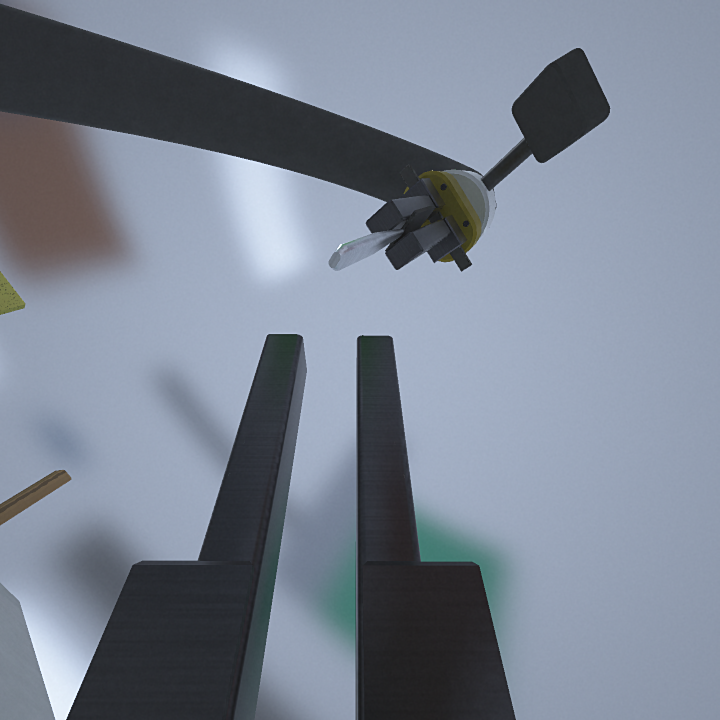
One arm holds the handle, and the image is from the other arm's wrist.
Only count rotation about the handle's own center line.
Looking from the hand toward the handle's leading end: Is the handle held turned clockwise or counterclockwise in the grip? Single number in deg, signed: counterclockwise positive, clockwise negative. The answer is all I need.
-14
